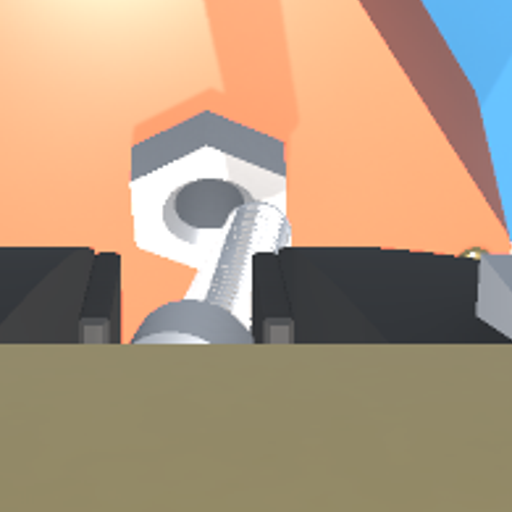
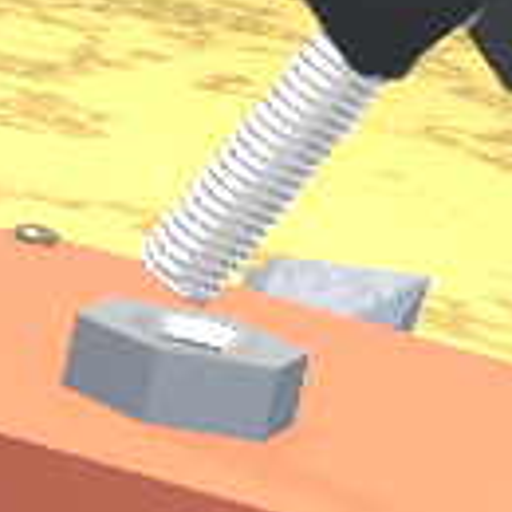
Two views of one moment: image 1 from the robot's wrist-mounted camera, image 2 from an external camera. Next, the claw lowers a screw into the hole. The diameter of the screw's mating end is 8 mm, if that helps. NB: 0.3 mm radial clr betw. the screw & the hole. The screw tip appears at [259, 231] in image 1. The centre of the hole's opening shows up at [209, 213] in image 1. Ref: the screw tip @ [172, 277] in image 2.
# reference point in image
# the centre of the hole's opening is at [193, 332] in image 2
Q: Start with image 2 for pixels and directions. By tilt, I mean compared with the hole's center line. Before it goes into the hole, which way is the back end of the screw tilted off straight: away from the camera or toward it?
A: The back end is tilted 7° toward the camera.

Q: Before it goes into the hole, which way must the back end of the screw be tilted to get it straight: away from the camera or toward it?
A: The back end must be tilted 7° away from the camera.

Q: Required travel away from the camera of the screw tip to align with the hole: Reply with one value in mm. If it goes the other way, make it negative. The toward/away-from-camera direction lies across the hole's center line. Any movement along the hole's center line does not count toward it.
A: 5.5

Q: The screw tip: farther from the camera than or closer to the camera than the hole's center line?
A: Closer

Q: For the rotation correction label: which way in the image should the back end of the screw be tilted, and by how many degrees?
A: Left, 25°
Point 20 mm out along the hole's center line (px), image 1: [212, 339]
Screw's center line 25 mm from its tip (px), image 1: [213, 322]
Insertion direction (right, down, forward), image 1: [0.00, -0.75, 0.66]
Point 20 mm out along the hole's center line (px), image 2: [243, 107]
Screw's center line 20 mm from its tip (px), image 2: [316, 98]
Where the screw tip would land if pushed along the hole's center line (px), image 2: [159, 337]
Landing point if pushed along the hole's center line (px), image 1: [258, 200]
